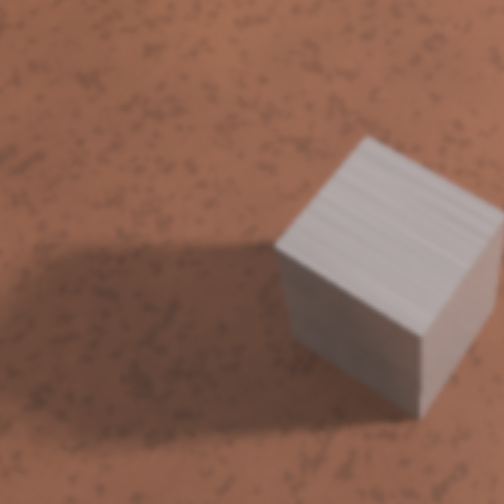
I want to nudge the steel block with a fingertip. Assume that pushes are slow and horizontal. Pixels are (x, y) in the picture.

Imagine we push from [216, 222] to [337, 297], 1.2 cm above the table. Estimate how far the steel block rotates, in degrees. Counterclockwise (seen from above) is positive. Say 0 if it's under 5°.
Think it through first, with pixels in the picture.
In the picture, it goes mostly right.
The center of mass is at [393, 280]. Projected to the push's height, it's at [394, 296].
The push's line passes below the center of mass.
Pushing right, below the center of mass, turns it counterclockwise.
Answer: 29
